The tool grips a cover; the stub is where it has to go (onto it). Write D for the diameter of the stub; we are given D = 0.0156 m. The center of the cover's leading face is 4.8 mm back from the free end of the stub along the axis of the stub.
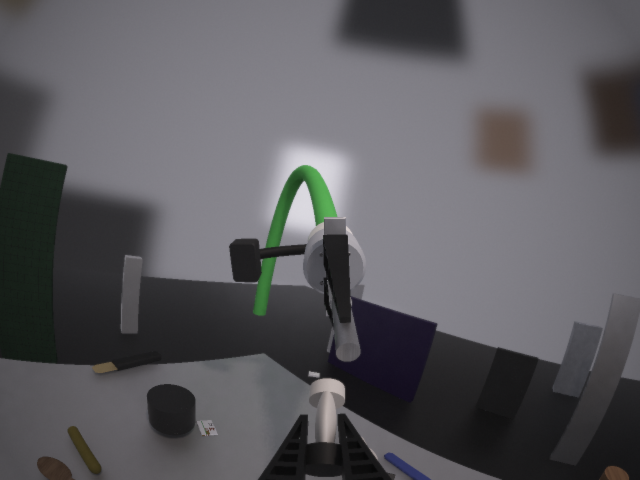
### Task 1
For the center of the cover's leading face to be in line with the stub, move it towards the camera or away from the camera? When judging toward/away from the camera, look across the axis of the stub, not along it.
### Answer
Towards

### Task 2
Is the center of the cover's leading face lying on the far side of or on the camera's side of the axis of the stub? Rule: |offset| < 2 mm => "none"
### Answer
Far side

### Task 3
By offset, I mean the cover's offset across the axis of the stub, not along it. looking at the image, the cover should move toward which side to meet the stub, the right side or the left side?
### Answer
the right side

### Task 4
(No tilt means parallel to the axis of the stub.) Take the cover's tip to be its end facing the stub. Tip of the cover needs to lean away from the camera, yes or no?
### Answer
Yes

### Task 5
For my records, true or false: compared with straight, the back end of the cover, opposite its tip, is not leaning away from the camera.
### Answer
False

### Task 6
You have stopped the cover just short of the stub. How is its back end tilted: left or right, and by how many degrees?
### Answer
Left, 4°
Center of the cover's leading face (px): [327, 388]
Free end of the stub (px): [348, 352]
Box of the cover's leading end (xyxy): [310, 378, 344, 397]
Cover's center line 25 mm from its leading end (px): [326, 419]
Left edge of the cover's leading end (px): [310, 388]
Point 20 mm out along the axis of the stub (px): [351, 373]
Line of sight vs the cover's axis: 55°
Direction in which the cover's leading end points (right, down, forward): [0.06, -0.40, 0.91]
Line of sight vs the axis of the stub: 40°
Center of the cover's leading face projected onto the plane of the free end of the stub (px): [327, 383]
